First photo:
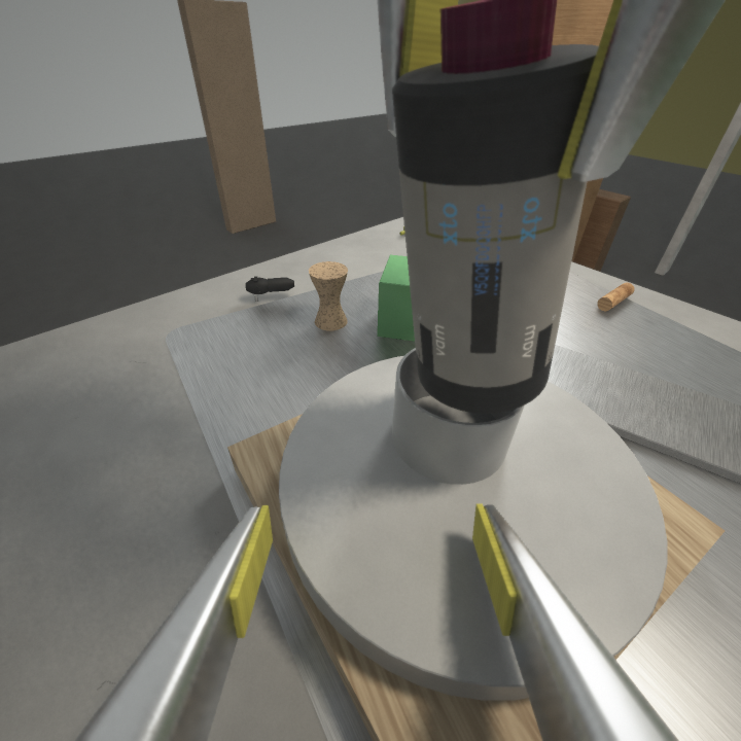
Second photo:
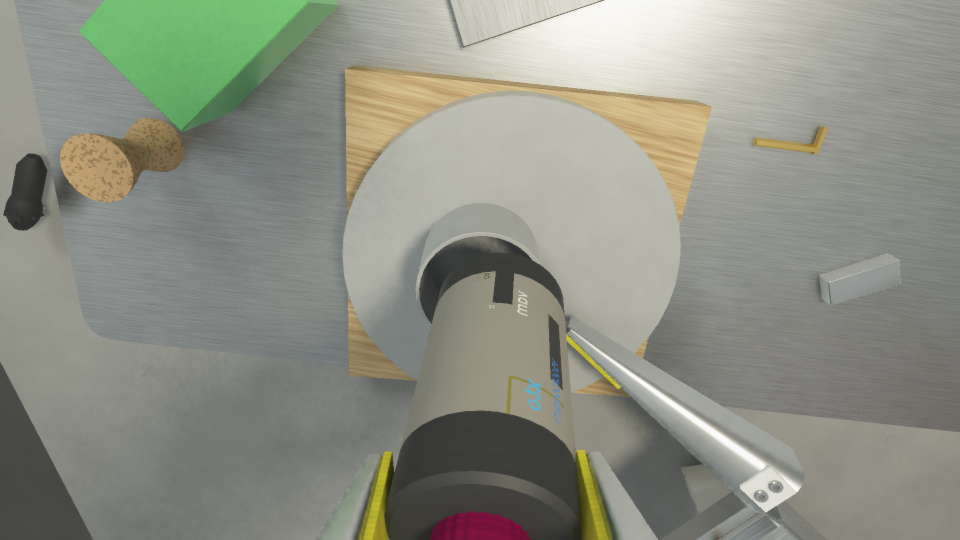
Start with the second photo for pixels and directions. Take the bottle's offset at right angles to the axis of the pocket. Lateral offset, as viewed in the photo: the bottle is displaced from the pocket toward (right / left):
Right
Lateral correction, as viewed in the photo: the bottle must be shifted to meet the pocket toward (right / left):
Left
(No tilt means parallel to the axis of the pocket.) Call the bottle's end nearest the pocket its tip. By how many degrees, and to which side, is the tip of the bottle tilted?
5.2° to the right
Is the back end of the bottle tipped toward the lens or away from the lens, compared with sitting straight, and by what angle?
Away from the lens, 7.7°
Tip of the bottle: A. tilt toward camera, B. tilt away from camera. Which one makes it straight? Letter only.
B
